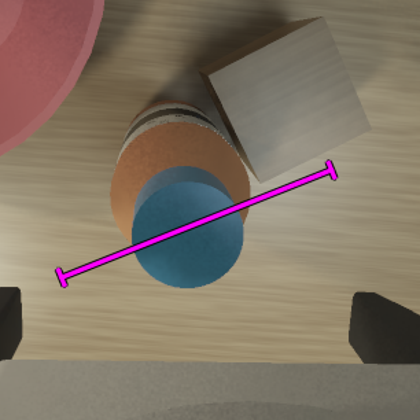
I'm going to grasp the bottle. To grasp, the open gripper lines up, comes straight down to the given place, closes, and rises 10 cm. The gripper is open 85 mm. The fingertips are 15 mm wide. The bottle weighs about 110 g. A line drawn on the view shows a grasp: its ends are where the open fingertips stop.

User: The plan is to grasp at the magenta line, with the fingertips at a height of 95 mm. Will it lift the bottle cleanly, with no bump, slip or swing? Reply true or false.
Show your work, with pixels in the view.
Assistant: Open fingertips: (61, 277) and (331, 170)
Way in: clear.
The fingers overlap it by 23 mm from their tips.
Width at the pads: 31 mm
Once gripped, the pads press on it about 25° from head-on.
Weight: about 110 g
Center of mass: (176, 173), 6 mm horizontally from the middle of where it's gripped
The pads can hold that.
Answer: true
